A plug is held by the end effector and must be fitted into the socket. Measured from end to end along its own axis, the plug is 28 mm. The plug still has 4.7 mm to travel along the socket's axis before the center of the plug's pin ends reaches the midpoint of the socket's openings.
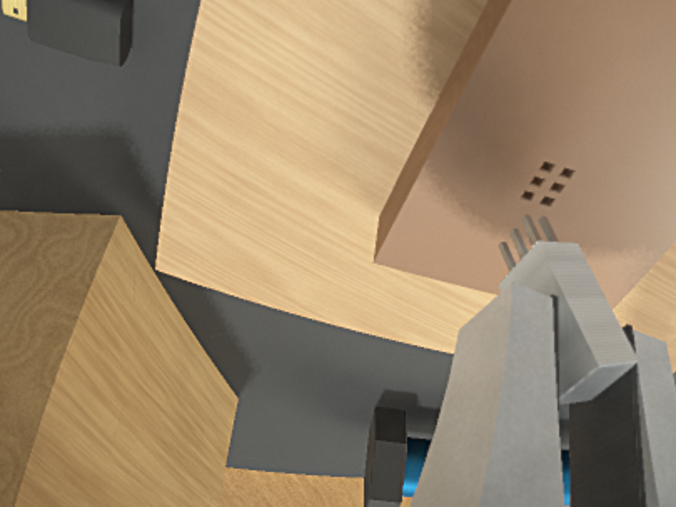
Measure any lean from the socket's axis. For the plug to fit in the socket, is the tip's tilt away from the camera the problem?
No
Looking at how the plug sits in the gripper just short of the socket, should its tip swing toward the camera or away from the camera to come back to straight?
Its tip should swing 9° away from the camera.
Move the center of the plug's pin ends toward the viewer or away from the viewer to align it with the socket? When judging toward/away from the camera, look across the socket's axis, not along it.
Toward
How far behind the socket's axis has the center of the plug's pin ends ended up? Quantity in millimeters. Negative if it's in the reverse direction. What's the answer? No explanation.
+5.3
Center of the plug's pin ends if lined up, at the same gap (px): (549, 206)
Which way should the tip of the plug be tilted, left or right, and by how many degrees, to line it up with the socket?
Right, 18 degrees
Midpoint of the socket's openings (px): (547, 184)
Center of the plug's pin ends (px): (522, 231)
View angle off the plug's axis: 60°
